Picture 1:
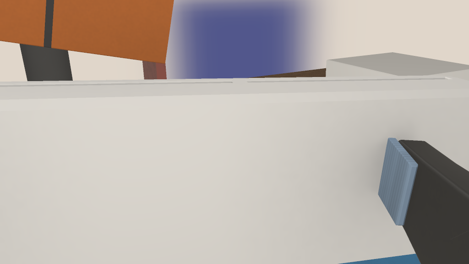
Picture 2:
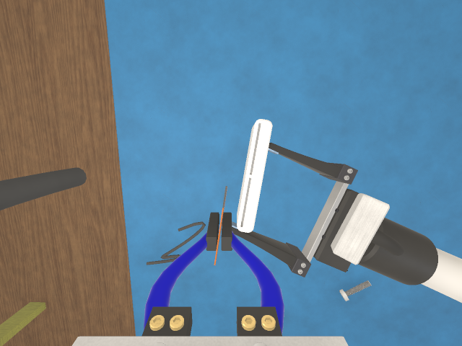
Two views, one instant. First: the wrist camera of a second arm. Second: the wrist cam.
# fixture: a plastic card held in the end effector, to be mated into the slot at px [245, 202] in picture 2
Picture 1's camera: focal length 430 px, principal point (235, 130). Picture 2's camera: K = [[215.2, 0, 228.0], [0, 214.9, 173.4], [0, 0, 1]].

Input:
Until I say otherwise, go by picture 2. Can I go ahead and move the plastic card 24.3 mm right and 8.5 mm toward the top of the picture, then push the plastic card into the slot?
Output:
No. Tilt the plastic card's back end 8 deg toward the bottom of the picture, pivoting on its tip. Then make that move, and guide it straight in.
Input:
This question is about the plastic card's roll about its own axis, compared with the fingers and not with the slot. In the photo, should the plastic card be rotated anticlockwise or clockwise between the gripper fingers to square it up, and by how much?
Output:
It should be rotated 8° anticlockwise between the fingers.
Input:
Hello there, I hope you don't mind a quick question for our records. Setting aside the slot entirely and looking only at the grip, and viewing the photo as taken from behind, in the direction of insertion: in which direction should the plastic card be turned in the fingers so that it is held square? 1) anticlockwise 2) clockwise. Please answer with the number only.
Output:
1
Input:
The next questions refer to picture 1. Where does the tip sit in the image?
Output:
(59, 48)
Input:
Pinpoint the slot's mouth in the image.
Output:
(108, 83)
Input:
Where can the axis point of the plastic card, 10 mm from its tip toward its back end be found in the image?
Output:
(61, 8)
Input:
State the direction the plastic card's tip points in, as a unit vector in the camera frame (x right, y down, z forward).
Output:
[-0.18, 0.94, 0.28]
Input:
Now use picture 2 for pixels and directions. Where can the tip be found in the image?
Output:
(223, 211)
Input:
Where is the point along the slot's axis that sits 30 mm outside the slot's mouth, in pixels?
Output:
(247, 209)
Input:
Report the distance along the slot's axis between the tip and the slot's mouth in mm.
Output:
4.2 mm
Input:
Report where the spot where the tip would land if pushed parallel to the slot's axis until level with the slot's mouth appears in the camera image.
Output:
(223, 210)
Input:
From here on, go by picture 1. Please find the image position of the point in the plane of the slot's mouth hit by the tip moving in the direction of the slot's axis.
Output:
(60, 65)
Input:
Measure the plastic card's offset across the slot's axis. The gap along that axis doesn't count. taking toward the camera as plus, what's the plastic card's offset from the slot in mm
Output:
-23.6 mm
